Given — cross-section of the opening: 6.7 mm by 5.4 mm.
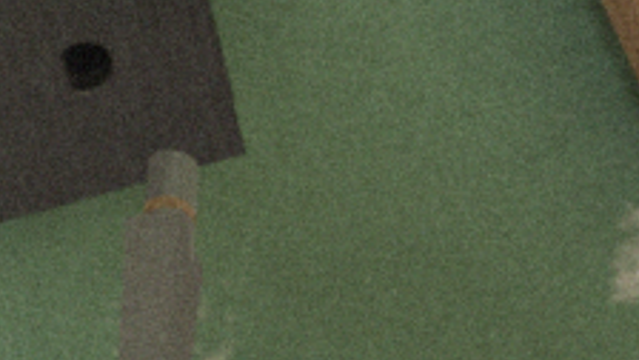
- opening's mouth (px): (84, 68)
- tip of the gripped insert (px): (170, 171)
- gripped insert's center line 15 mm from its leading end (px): (163, 263)
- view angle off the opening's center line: 33°
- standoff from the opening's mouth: 20.6 mm
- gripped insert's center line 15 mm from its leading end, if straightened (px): (184, 259)
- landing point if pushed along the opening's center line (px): (154, 67)
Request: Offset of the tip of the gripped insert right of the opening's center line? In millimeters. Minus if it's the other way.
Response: 8.4
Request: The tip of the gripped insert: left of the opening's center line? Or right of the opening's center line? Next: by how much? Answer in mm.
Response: right, 8.4 mm
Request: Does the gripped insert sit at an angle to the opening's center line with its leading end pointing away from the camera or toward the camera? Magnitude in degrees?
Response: toward, 1°
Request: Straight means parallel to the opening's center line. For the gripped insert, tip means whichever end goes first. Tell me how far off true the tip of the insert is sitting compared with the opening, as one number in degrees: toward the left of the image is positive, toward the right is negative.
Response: -9°
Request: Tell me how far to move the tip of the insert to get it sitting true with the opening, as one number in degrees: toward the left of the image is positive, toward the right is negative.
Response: 9°
